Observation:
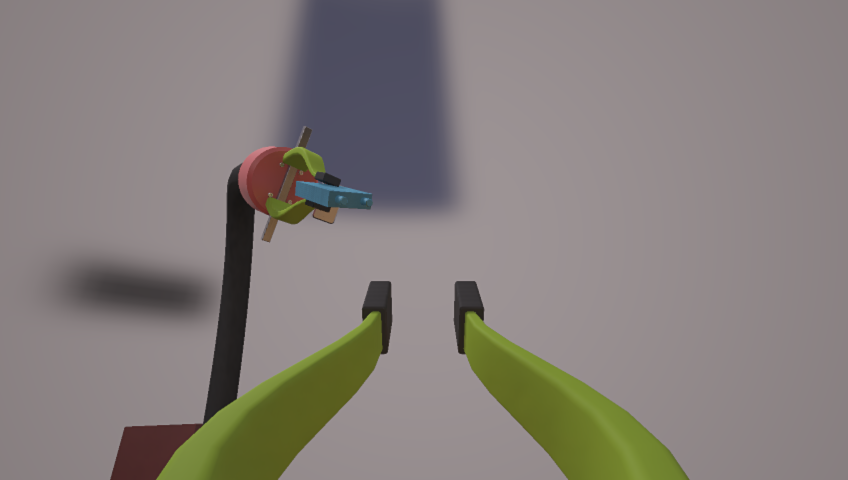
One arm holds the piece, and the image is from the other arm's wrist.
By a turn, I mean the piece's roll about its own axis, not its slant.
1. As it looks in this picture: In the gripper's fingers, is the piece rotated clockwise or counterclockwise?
counterclockwise
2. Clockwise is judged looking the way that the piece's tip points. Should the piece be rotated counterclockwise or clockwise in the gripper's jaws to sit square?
counterclockwise
